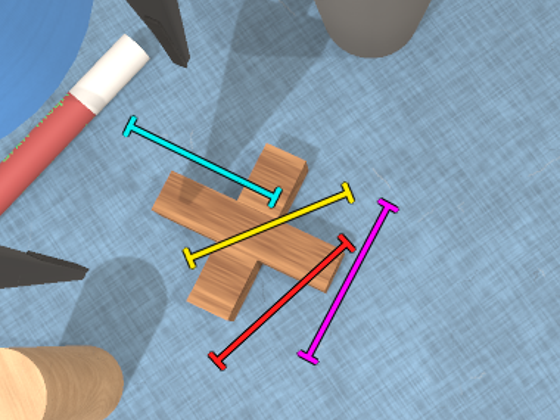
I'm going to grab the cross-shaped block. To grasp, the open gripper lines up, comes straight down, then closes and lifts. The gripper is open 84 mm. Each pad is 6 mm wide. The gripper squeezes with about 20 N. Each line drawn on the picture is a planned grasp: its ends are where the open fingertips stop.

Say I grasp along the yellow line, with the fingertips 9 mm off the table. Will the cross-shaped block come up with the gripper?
Yes.
